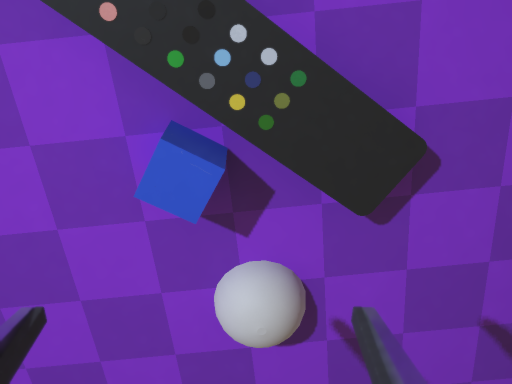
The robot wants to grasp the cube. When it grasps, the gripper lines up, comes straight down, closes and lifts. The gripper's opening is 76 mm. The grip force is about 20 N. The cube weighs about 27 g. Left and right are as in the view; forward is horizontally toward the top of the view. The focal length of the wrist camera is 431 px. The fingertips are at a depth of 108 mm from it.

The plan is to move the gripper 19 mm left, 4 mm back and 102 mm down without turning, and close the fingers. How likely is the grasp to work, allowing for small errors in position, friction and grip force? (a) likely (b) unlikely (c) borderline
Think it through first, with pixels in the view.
Open fingertips: [98, 176] and [261, 177]
Their height above the table: 24 mm
Way in: clear.
The fingers overlap it by 8 mm from their tips.
Width at the pads: 36 mm
Once gripped, the pads press on it about 20° from head-on.
Weight: about 27 g
Center of mass: [183, 170], 1 mm horizontally from the middle of where it's gripped
The pads can hold that.
Answer: a
